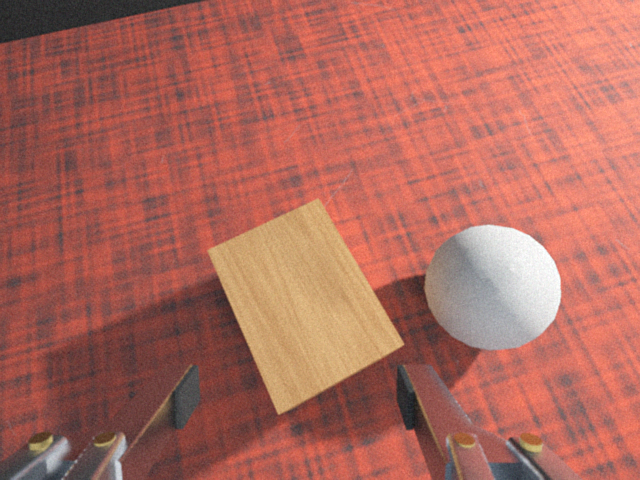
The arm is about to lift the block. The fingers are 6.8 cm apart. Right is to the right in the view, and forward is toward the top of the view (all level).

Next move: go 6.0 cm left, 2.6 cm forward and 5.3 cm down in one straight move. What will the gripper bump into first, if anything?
The block
